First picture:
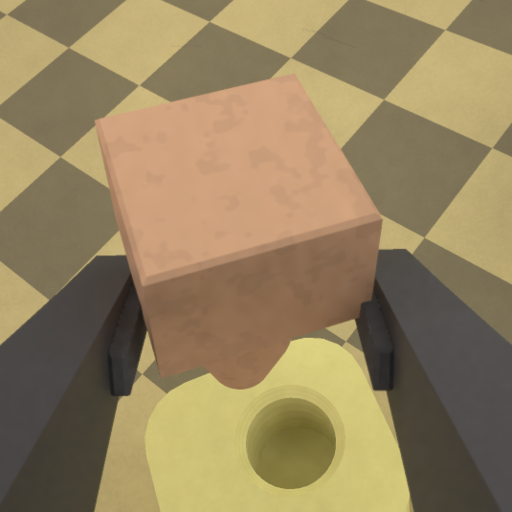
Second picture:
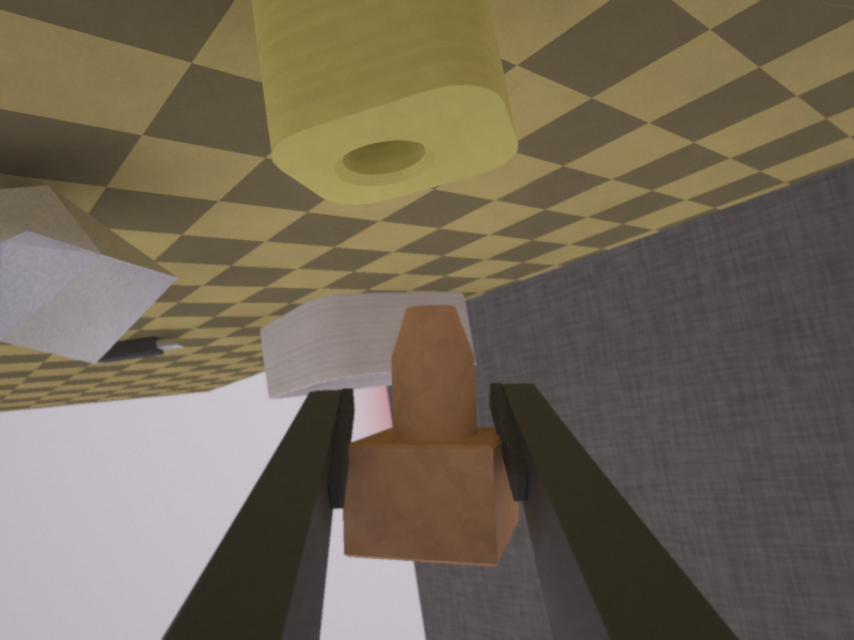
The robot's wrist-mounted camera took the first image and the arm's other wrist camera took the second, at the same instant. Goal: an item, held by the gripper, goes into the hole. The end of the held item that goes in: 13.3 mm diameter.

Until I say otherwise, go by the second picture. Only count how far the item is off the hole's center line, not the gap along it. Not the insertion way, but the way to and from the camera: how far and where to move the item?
1.6 mm closer to the camera
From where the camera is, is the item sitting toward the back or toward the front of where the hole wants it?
back
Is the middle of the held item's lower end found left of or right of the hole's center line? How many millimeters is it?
Right, 3.5 mm
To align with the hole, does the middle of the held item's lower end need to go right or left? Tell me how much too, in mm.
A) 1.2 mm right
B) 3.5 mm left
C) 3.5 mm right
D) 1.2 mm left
B
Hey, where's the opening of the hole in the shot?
(385, 164)
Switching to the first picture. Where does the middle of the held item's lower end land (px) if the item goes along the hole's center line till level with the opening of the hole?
(266, 430)
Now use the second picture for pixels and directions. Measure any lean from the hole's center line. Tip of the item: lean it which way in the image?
Left
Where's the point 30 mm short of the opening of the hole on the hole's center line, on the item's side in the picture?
(414, 342)
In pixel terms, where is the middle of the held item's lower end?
(430, 307)
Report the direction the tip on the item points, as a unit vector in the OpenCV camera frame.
[-0.03, -1.00, 0.06]
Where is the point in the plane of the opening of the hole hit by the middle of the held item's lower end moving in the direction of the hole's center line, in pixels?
(406, 165)
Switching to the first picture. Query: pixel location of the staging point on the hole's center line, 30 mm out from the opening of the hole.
(262, 351)
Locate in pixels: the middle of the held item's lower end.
(240, 361)
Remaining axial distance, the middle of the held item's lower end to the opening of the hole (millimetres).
24.6 mm
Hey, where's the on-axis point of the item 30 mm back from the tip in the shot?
(231, 208)
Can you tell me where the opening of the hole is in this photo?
(289, 438)
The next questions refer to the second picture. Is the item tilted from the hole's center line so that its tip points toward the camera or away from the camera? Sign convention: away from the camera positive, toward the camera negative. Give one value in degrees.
-6
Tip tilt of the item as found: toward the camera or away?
As found, the tip is tilted 6° toward the camera.
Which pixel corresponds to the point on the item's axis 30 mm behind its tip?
(437, 495)
